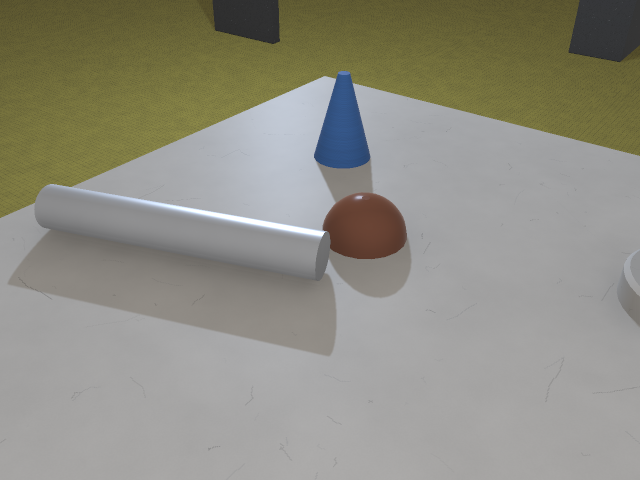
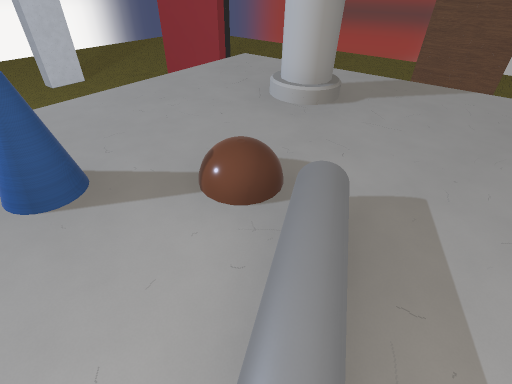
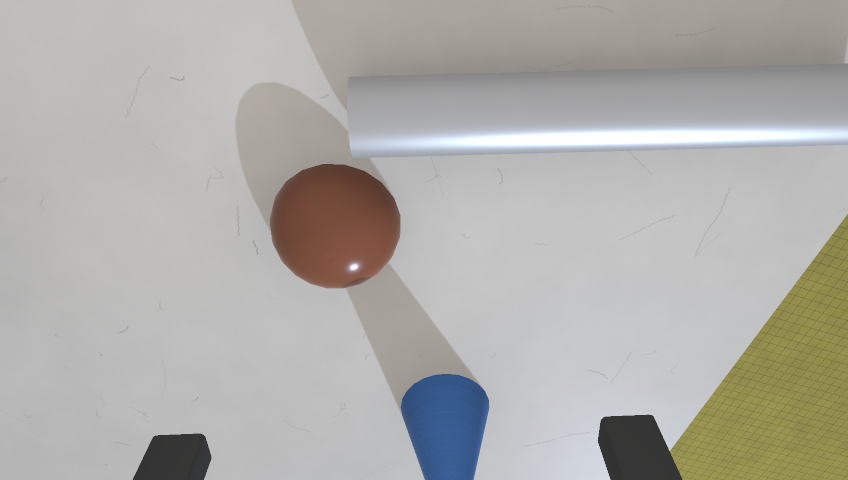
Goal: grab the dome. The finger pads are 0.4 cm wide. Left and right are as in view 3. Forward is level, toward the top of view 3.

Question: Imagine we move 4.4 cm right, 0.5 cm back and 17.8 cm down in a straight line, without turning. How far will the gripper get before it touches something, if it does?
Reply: About 15.7 cm
